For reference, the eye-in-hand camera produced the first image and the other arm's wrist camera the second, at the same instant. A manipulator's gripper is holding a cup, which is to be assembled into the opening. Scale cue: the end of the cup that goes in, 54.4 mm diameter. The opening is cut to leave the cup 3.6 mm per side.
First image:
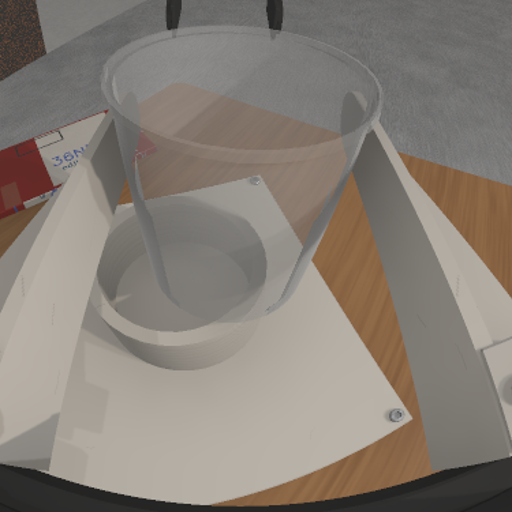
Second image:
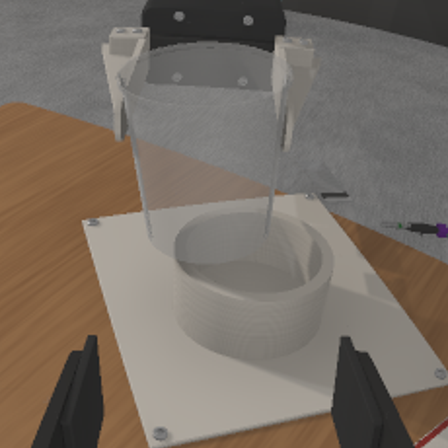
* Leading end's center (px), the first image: (227, 256)
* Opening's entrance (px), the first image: (173, 260)
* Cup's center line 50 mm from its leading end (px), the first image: (237, 148)
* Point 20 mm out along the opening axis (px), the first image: (165, 230)
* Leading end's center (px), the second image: (208, 225)
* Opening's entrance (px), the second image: (254, 249)
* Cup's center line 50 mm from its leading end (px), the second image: (206, 125)
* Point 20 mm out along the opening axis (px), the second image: (259, 212)
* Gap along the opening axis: 9.0 mm
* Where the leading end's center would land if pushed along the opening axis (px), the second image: (207, 242)
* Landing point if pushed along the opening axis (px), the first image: (228, 269)

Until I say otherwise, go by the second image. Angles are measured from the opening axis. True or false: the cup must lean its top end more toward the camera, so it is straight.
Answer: False

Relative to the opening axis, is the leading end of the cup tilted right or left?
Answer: Right

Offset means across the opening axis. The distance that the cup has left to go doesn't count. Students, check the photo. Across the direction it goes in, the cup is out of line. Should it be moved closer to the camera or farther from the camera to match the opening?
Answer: Closer
